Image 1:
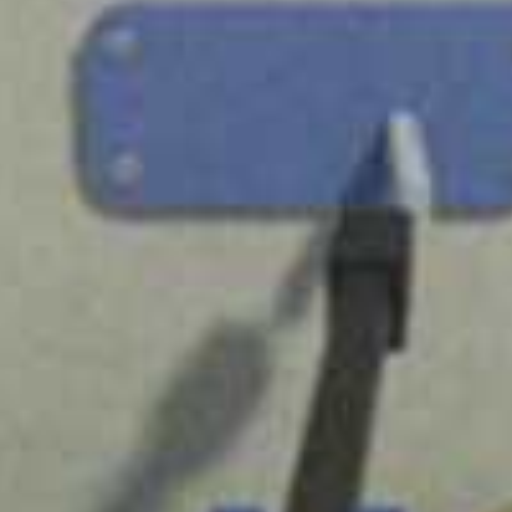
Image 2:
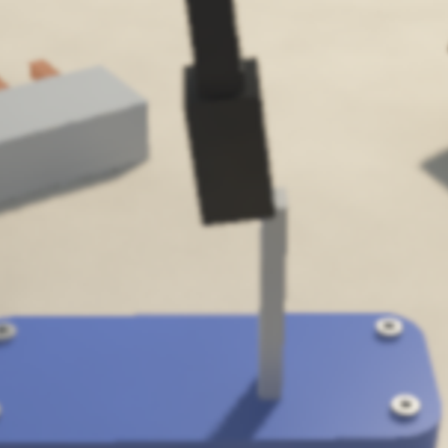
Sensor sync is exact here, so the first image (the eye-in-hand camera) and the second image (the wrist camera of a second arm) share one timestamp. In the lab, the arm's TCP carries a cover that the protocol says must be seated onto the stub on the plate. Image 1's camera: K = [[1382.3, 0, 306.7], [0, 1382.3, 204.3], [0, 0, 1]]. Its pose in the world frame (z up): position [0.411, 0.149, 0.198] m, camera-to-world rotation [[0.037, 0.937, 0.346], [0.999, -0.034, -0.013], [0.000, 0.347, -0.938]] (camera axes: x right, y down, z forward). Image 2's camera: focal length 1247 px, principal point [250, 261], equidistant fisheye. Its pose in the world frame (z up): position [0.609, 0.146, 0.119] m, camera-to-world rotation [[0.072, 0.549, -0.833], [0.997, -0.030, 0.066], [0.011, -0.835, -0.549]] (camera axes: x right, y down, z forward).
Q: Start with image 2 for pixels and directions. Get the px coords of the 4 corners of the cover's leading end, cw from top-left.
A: [200, 182], [272, 174], [277, 220], [201, 228]
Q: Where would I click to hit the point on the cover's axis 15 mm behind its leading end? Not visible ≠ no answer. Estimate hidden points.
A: [222, 93]
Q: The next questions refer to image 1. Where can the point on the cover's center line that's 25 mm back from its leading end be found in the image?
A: [359, 337]
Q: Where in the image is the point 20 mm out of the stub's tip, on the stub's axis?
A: [429, 268]
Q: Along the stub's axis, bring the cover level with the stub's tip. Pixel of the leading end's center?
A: [376, 242]
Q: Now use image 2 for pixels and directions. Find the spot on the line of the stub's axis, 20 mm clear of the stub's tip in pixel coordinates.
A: [278, 56]
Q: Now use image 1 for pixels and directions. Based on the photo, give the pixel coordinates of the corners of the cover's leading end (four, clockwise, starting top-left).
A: [340, 204], [415, 208], [413, 294], [339, 290]
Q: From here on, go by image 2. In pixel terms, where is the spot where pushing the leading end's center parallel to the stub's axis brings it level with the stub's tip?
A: [237, 217]
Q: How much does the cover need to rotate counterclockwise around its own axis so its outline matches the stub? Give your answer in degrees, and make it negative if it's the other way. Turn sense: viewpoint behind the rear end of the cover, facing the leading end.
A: 0
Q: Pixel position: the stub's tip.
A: [274, 197]
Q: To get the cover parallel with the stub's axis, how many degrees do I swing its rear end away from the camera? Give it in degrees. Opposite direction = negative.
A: 0
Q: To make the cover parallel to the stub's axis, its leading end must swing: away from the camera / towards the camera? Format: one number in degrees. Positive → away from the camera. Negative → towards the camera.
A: 0
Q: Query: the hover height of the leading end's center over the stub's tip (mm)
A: 2.5
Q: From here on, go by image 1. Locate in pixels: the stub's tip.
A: [416, 205]
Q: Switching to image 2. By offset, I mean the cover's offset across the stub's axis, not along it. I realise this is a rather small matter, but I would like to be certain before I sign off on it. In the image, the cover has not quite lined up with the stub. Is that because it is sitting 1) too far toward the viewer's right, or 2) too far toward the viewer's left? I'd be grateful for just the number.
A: 2
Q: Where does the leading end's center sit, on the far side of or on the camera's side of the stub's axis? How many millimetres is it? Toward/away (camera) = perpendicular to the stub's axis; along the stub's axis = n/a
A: 5.1 mm to the camera's side
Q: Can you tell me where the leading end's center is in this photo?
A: [237, 200]
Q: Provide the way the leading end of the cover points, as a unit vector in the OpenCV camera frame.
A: [0.11, 0.83, 0.55]
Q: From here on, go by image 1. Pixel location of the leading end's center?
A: [377, 249]
